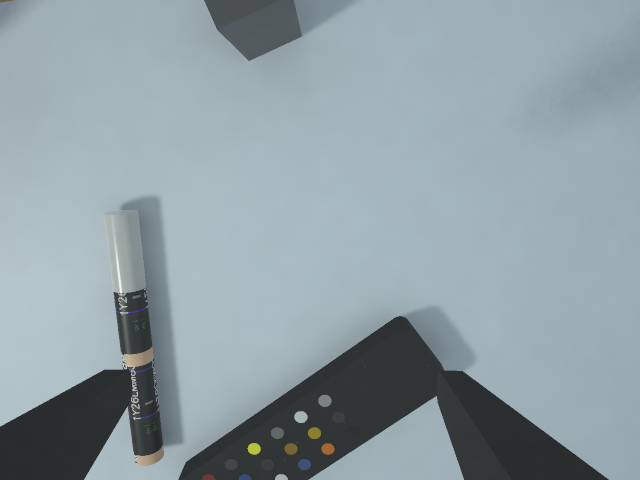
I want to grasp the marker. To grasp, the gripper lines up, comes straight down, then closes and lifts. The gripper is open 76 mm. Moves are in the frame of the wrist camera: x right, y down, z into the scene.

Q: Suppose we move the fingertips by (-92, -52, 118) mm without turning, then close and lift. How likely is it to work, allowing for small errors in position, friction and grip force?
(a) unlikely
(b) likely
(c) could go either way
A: c

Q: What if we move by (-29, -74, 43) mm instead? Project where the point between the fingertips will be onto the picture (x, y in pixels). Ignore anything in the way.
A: (208, 126)

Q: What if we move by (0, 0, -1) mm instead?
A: (282, 382)

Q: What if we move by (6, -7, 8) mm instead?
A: (307, 348)

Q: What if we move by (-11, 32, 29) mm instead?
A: (254, 456)
